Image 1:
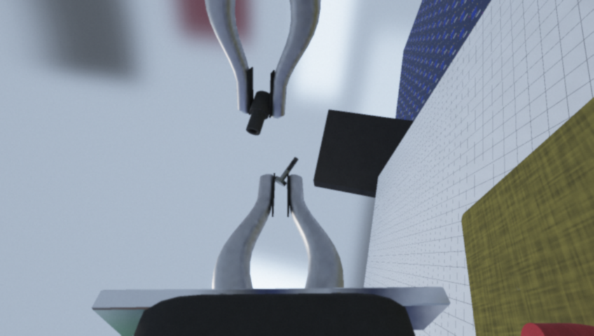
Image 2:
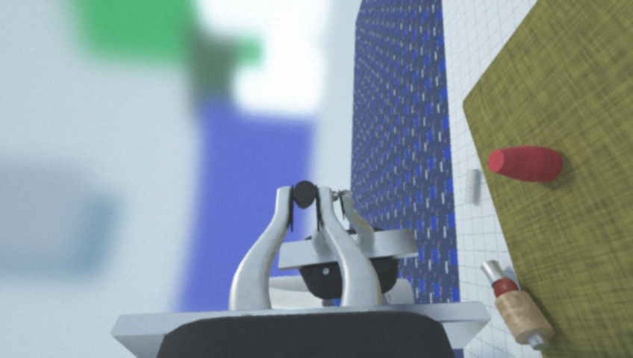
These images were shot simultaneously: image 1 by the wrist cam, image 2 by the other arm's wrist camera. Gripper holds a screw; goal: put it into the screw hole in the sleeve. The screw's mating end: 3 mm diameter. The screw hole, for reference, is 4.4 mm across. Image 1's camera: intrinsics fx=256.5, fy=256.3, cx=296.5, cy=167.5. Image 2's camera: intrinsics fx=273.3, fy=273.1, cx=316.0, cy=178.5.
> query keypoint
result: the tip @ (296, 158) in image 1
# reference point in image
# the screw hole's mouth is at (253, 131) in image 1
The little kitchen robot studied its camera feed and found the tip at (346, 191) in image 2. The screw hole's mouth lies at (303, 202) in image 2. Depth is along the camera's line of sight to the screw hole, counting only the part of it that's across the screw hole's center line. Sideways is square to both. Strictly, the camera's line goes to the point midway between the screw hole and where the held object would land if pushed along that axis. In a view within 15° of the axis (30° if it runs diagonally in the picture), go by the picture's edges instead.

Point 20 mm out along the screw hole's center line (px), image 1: (241, 163)
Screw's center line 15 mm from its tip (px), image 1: (281, 179)
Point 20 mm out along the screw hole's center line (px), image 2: (302, 208)
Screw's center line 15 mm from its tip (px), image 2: (334, 196)
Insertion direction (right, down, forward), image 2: [0.08, -0.29, -0.95]
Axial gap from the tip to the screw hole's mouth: 7.1 mm
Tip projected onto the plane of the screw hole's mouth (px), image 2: (348, 188)
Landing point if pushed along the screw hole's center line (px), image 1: (299, 147)
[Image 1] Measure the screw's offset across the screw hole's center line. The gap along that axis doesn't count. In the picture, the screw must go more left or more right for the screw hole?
More left
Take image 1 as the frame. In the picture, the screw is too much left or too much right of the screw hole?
Too much right
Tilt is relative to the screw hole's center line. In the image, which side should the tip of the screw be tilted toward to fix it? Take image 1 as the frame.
Left
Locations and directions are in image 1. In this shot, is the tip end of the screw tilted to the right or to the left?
It's tilted to the right.
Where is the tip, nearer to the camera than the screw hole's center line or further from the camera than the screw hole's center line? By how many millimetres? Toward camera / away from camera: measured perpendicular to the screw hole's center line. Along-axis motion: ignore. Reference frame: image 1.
Further, 1.8 mm
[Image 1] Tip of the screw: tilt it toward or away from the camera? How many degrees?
Away, 7.5°
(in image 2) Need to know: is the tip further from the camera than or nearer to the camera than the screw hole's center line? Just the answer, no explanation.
Further
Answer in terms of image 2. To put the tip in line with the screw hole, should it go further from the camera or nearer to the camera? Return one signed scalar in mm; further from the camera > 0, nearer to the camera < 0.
-19.1
